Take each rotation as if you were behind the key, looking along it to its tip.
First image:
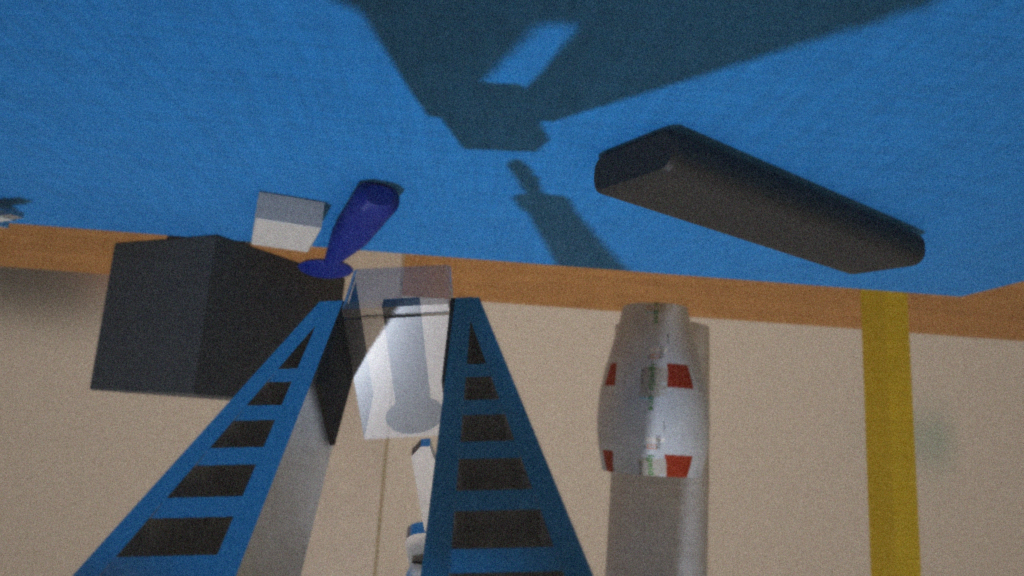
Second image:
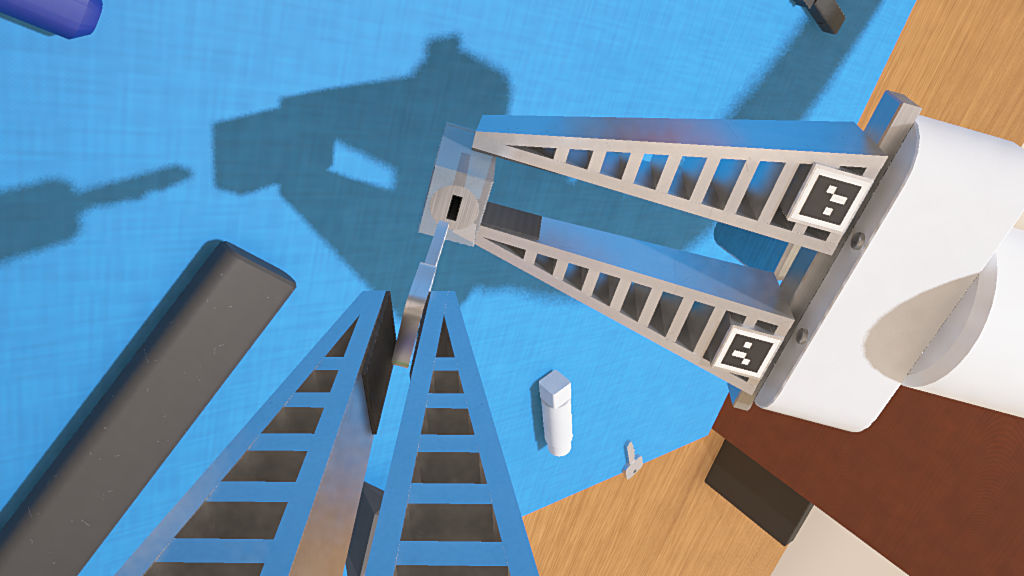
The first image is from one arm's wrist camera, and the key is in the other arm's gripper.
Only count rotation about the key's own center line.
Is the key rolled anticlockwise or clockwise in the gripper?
Clockwise
